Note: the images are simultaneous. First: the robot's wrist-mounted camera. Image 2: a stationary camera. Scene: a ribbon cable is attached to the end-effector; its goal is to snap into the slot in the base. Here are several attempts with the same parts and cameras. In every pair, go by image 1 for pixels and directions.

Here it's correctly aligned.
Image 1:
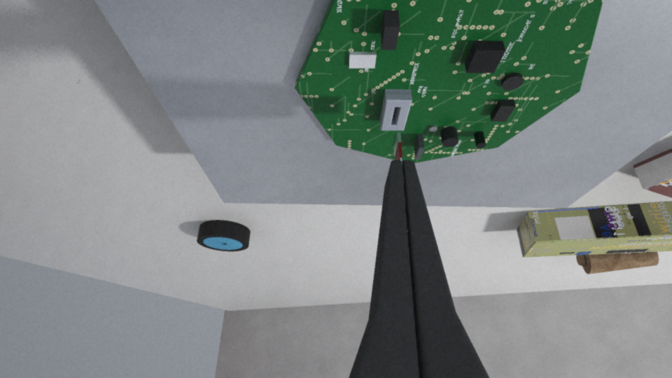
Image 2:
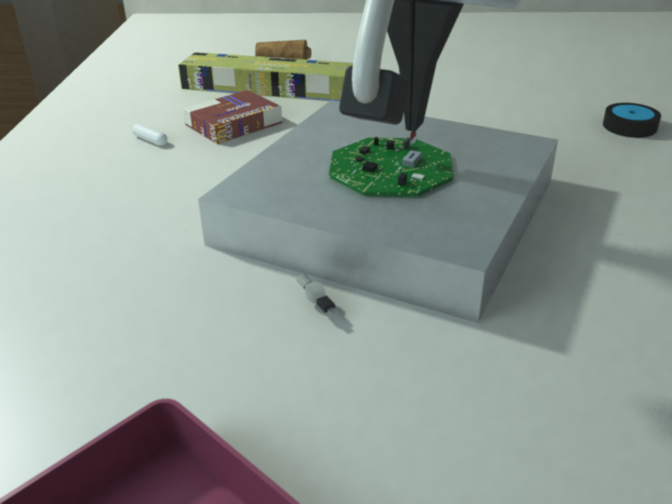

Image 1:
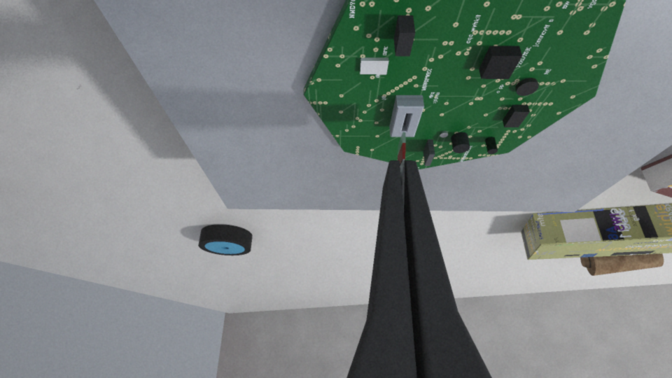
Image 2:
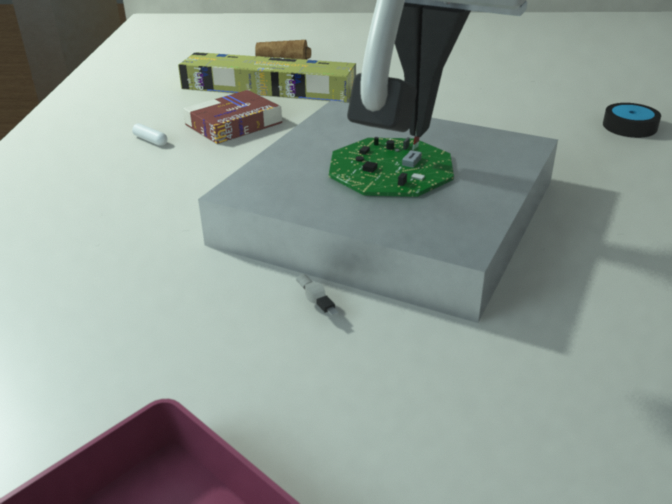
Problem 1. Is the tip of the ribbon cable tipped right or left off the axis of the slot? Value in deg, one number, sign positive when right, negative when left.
5
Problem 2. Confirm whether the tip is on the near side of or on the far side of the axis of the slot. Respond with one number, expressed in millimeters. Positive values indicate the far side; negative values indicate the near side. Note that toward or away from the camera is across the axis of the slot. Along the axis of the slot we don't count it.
0.1
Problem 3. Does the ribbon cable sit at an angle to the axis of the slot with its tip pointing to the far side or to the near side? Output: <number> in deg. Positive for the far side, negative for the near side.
-4
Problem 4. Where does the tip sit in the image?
(401, 139)
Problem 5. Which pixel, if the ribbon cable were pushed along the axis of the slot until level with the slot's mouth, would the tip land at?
(400, 124)
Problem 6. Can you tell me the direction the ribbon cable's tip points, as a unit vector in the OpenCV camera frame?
[0.09, -0.92, 0.37]
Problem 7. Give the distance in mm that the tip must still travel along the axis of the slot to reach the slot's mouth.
6.3 mm

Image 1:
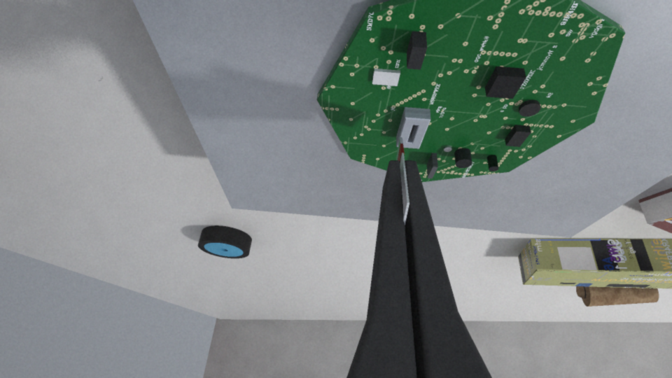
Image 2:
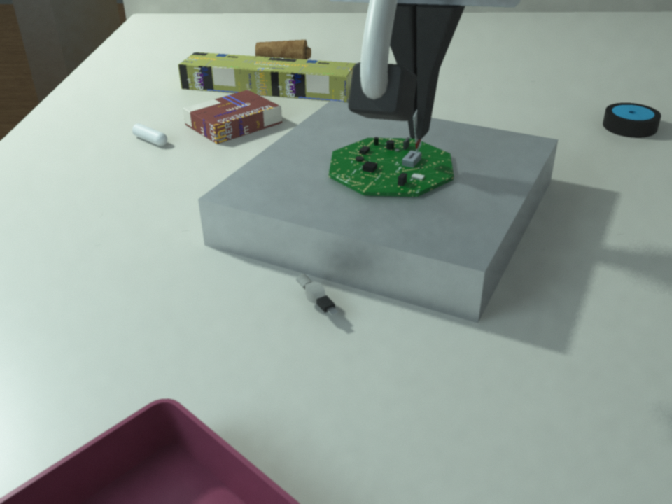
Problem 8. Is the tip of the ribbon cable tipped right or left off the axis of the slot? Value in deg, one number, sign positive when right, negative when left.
-3
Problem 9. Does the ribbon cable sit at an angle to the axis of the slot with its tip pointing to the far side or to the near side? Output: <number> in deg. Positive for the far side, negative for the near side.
21
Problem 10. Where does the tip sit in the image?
(399, 148)
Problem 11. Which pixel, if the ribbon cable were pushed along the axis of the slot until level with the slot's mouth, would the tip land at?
(399, 133)
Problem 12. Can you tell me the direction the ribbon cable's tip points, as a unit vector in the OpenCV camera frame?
[0.09, -0.63, 0.77]
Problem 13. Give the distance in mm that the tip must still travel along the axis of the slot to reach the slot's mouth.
6.5 mm

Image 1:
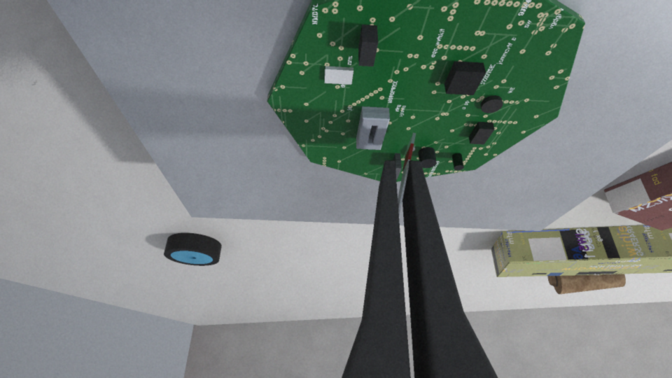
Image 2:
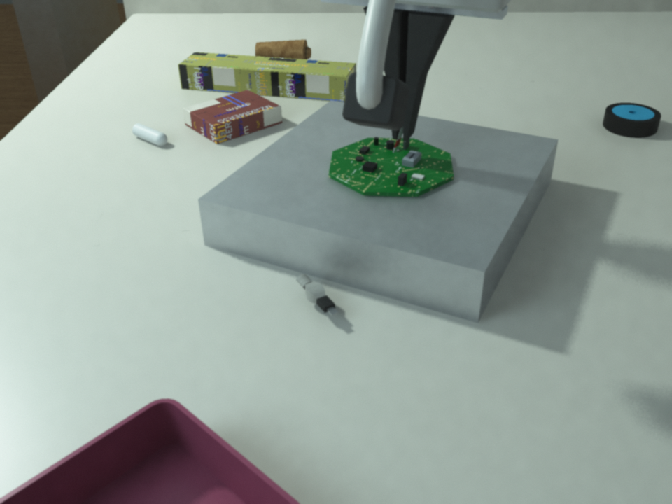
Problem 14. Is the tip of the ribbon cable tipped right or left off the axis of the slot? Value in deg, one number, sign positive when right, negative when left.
14
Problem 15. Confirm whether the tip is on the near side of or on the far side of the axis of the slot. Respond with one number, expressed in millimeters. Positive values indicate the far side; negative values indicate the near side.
3.0
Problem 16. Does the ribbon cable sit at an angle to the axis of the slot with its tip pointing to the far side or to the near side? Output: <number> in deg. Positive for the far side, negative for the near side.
-5
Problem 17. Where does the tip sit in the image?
(411, 139)
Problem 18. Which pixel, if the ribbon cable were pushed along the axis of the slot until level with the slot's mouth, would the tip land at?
(411, 136)
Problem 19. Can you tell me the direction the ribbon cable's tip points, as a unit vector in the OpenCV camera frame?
[0.24, -0.91, 0.35]
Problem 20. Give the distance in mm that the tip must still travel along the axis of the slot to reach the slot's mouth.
1.2 mm
